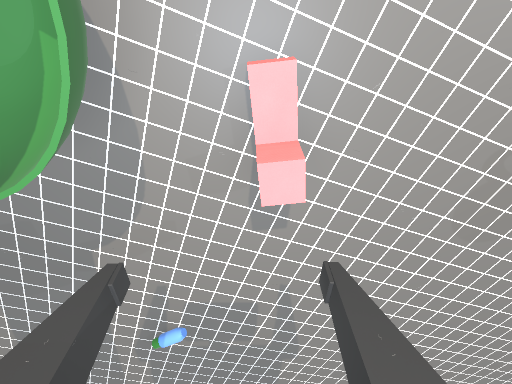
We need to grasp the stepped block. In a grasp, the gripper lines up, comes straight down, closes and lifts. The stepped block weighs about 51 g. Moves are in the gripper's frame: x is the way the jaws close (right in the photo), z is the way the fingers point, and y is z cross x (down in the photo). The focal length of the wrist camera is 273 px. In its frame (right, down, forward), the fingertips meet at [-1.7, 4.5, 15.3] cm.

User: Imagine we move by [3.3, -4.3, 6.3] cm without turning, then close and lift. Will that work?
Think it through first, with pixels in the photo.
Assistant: Open fingertips: [196, 152] and [357, 153]
Their height above the table: 2.2 cm
Way in: clear.
The fingers overlap it by 1.9 cm from their tips.
Width at the pads: 3.0 cm
Once gripped, the pads press on it head-on.
Weight: about 51 g
Center of mass: [277, 148], 0.1 cm horizontally from the middle of where it's gripped
The pads can hold that.
Answer: Yes.

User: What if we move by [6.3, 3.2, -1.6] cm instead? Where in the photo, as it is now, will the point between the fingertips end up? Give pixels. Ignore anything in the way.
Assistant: [334, 329]

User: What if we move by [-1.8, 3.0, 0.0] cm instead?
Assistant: [198, 305]

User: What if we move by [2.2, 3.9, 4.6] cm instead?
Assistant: [259, 259]

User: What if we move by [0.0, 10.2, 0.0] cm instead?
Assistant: [231, 362]

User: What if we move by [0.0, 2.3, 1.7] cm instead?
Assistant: [228, 275]

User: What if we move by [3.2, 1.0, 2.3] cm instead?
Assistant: [276, 253]

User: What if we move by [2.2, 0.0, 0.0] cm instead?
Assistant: [263, 271]

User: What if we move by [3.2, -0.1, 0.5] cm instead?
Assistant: [281, 262]
